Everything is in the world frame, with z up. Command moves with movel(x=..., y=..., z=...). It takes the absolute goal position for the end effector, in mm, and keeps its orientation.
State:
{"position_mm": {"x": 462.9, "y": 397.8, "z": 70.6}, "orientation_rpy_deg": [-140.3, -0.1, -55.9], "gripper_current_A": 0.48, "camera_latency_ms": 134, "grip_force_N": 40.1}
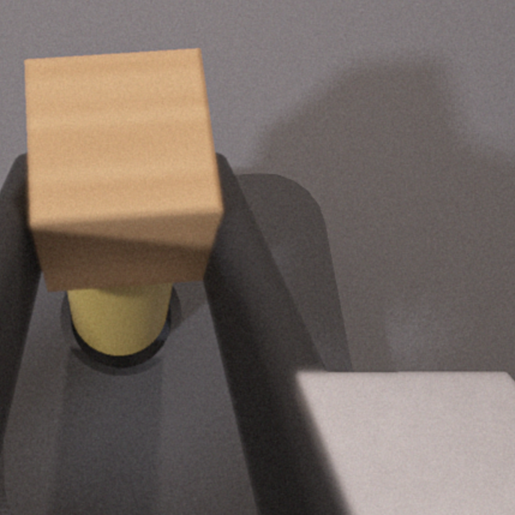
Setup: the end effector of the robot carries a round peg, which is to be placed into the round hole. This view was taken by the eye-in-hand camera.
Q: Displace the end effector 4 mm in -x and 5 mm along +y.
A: movel(x=458.9, y=402.8, z=70.6)
